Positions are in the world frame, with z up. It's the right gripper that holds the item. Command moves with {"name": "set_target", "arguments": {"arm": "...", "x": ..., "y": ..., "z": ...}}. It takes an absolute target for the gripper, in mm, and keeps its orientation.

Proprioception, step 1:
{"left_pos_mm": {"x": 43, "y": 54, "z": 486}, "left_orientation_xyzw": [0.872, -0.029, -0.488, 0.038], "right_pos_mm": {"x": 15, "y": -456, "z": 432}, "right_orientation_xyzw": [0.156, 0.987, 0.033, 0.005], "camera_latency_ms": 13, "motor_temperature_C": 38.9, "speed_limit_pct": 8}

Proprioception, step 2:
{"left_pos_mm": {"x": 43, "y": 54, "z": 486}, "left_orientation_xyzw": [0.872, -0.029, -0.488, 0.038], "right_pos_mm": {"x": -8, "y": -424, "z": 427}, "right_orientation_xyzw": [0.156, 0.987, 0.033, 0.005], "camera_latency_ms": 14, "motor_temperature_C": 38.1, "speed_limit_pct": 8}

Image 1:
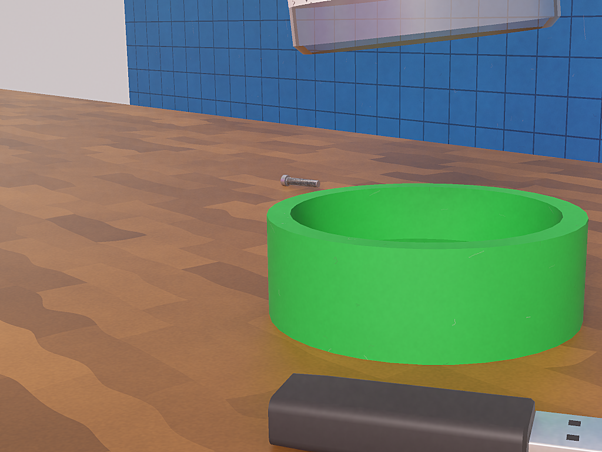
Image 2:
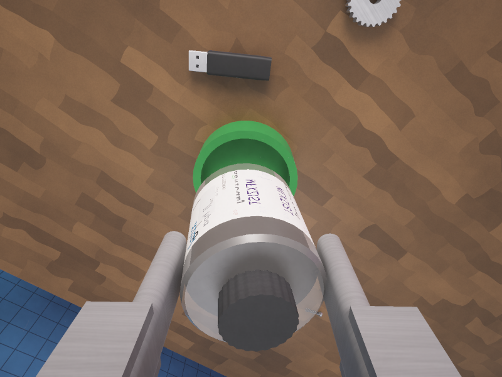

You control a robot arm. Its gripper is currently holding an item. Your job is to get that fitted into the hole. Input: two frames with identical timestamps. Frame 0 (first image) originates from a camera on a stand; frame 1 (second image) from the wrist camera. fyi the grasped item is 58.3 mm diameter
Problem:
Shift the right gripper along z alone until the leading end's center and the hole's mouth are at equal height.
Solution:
{"name": "set_target", "arguments": {"arm": "right", "x": -8, "y": -424, "z": 388}}
